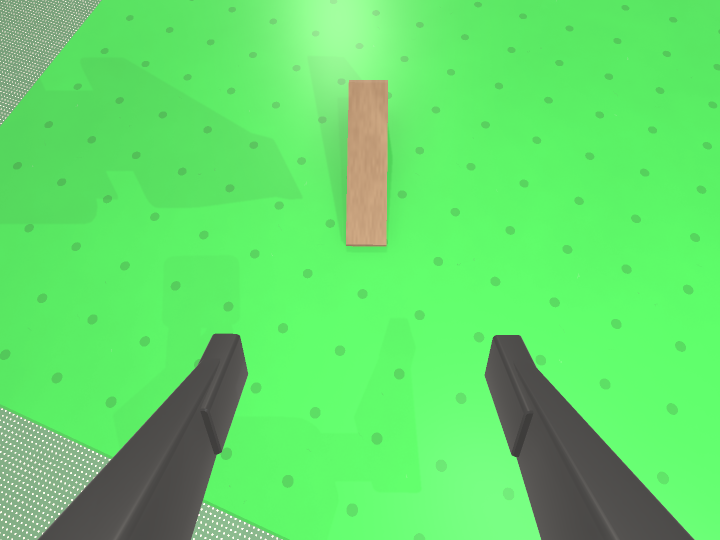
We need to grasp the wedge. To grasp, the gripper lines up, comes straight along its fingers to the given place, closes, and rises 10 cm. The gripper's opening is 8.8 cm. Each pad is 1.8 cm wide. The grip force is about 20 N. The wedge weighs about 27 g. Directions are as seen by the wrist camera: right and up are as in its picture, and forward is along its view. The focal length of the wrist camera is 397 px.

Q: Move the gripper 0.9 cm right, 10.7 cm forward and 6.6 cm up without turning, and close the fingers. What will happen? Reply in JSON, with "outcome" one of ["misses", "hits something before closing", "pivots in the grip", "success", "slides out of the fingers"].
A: {"outcome": "success"}

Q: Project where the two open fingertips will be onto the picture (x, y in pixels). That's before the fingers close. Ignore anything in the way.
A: (307, 214) and (446, 214)

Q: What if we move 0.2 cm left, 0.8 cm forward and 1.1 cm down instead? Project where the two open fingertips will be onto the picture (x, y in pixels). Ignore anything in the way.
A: (245, 378) and (475, 379)

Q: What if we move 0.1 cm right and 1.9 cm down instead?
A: (246, 406) and (489, 407)
